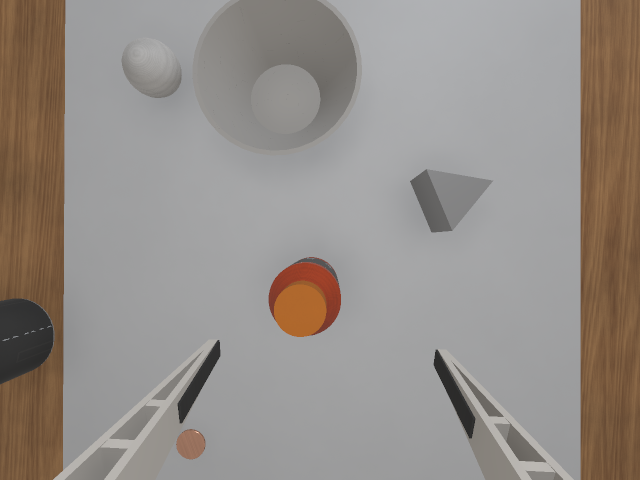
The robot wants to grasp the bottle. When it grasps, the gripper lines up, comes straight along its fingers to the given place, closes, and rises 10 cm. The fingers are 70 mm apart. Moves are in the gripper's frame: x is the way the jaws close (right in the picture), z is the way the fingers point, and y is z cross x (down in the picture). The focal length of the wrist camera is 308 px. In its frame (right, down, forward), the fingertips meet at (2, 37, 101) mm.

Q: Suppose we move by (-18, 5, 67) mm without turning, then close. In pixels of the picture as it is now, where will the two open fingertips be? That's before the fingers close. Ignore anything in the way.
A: (231, 280) and (359, 285)

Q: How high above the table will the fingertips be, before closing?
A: 100 mm

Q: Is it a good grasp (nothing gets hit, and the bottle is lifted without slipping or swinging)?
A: No.

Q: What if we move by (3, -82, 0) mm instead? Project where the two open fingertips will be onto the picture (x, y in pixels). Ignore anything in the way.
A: (211, 72) and (483, 76)

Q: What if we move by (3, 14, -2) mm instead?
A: (229, 388) and (440, 398)

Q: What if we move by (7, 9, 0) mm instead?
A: (242, 372) and (452, 382)
